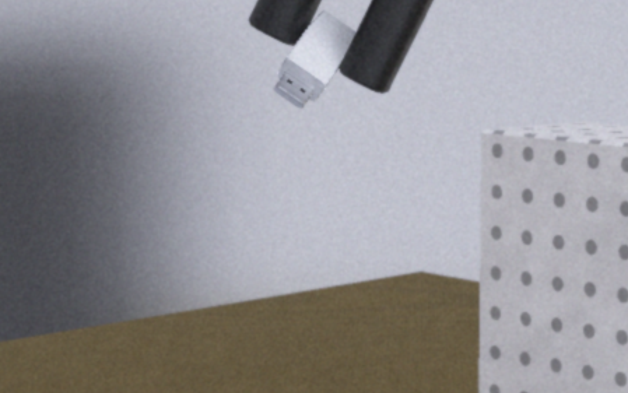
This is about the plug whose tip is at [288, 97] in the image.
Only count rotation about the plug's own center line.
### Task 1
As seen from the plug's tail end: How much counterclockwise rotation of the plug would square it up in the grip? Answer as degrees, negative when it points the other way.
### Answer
-11

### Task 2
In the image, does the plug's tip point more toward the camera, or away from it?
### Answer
toward

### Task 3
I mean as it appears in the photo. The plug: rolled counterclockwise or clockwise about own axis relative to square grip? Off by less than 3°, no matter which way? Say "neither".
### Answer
clockwise

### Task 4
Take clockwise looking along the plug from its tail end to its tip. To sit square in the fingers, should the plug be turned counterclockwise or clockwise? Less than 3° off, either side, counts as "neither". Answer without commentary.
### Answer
clockwise
